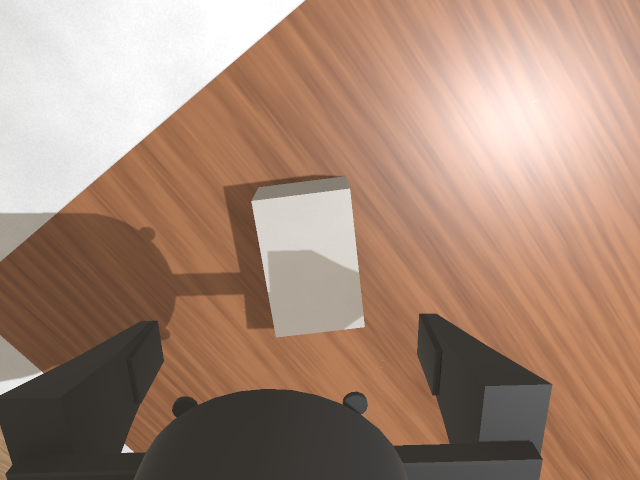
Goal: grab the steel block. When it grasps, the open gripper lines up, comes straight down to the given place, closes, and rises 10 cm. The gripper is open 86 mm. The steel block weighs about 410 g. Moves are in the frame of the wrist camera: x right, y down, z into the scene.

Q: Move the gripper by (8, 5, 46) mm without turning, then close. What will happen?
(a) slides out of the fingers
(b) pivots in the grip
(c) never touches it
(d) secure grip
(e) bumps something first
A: d
